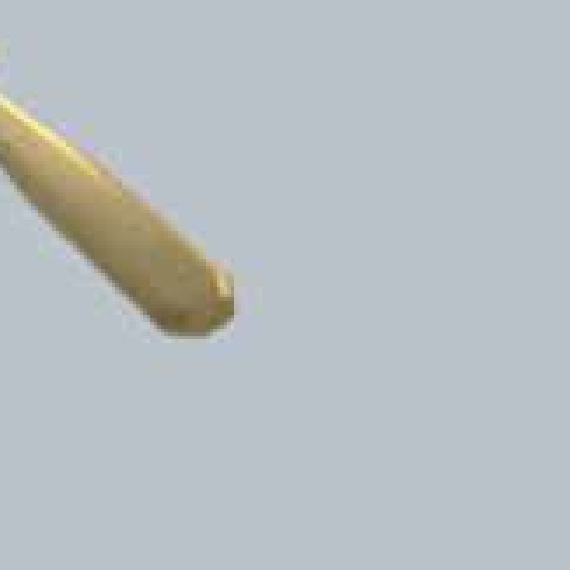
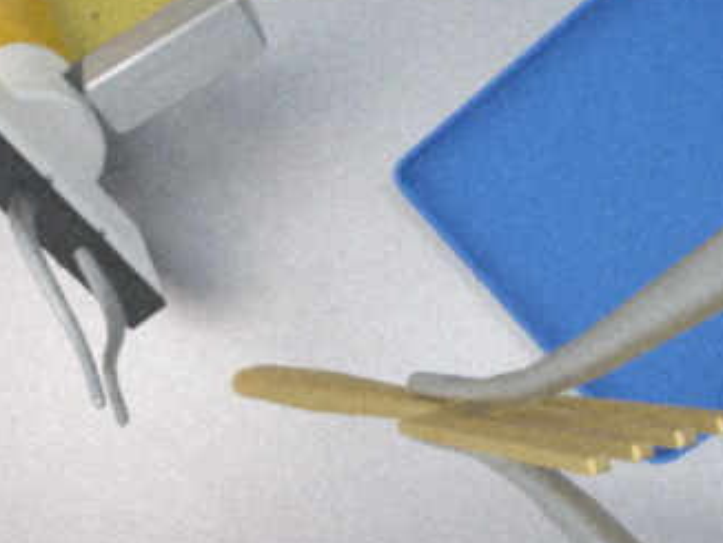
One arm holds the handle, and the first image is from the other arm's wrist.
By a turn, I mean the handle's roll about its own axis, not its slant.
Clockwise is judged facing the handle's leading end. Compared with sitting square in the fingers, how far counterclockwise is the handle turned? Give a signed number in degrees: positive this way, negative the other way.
-15
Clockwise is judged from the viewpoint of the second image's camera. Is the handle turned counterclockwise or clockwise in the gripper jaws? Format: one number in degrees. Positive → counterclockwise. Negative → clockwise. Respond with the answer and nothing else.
+15
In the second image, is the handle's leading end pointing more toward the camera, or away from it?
Away
